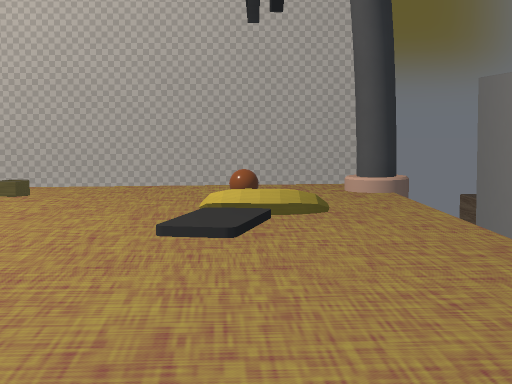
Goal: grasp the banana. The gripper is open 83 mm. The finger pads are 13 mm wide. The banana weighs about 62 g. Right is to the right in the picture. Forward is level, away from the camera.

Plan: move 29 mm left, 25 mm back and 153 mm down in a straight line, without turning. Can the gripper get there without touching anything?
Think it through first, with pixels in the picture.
Path of the gripper's tip: (264, 17) to (238, 160)
Height above the table: 210 mm to 57 mm
Nothing is in the way.
Answer: Yes.
